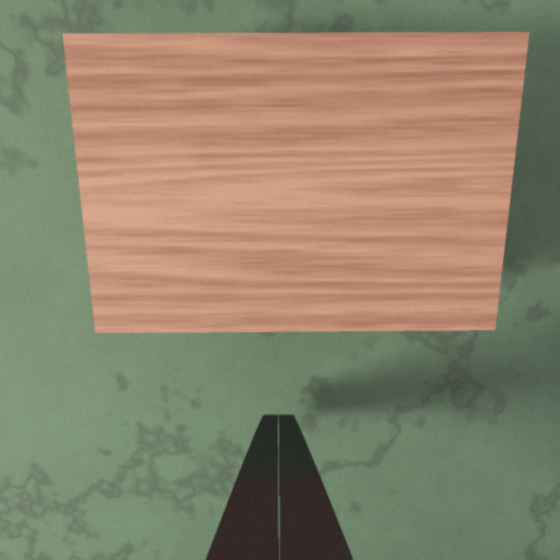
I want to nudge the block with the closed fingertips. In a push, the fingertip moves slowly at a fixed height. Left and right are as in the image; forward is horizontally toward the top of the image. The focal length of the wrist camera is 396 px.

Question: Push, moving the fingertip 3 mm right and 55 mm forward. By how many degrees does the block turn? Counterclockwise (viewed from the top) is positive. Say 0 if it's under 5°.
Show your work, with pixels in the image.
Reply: The push goes from [278, 425] to [289, 253].
In the image, it goes mostly up.
The center of mass is at [292, 193].
The push's line passes through the center of mass.
Pushing up, through the center of mass, slides it with almost no turn.
Answer: 0

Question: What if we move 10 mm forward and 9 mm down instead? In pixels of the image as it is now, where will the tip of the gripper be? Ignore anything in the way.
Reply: [278, 384]

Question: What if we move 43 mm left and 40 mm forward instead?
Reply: [133, 303]

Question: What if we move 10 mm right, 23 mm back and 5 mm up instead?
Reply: [310, 501]

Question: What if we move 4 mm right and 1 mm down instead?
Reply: [291, 424]

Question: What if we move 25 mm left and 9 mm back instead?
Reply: [199, 450]
